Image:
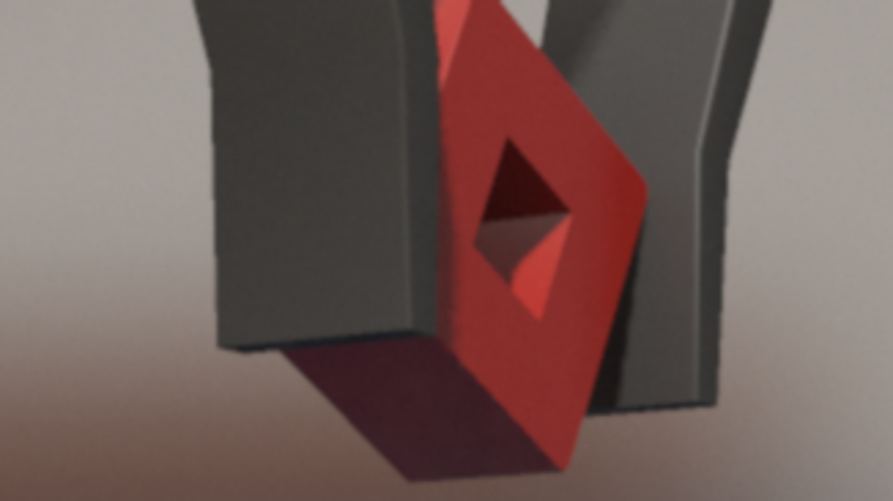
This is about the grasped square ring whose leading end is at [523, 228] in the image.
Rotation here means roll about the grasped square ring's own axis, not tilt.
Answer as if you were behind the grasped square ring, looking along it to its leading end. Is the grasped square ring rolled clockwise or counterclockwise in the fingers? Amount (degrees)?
Counterclockwise, 25 degrees
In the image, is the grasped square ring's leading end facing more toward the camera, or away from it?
Toward
